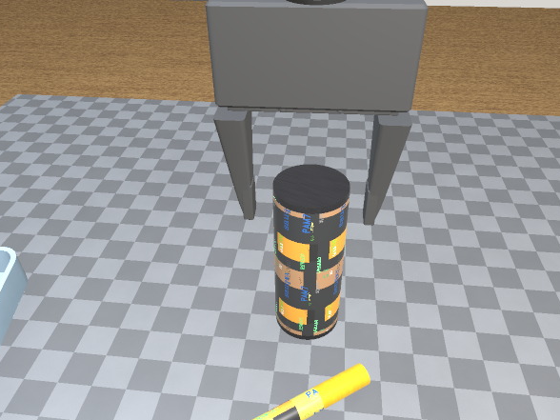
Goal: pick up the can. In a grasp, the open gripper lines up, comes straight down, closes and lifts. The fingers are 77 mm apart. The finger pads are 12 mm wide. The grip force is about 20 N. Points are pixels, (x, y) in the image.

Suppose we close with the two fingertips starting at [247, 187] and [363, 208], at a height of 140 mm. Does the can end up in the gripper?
No
